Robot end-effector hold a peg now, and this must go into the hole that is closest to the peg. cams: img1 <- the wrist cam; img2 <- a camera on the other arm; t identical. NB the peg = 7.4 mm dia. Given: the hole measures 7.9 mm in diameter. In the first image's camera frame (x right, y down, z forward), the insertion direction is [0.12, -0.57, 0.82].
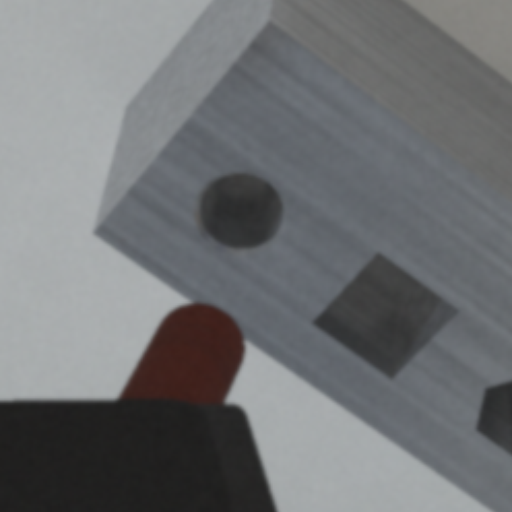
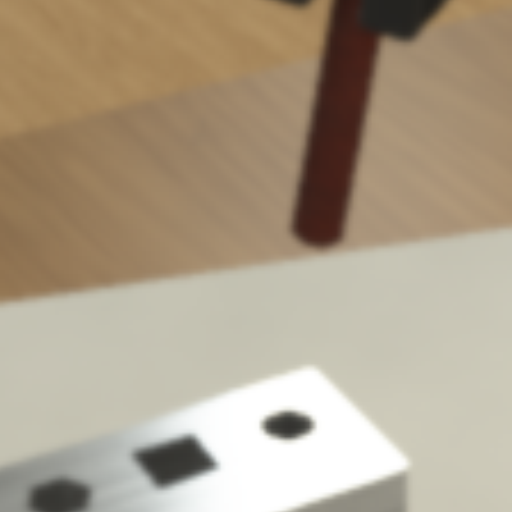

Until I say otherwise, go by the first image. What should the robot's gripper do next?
Tilt the peg's tail end 7 degrees right and 7 degrees to the far side, pivoting on its tip. Shift the peg 1.7 mm right and 3.7 mm to the far side. Then push it straight in.
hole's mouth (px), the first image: [241, 213]
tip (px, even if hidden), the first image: [202, 341]
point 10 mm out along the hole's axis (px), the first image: [233, 265]
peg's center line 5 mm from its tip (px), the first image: [189, 366]
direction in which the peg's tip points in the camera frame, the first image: [0.23, -0.44, 0.87]
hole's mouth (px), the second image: [288, 424]
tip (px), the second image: [315, 238]
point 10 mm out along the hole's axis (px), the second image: [287, 363]
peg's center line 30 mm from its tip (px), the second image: [353, 35]
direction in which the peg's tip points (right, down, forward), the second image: [-0.17, 0.94, 0.29]
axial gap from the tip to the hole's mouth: 30.1 mm
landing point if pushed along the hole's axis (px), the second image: [316, 426]
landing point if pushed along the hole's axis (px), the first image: [228, 175]
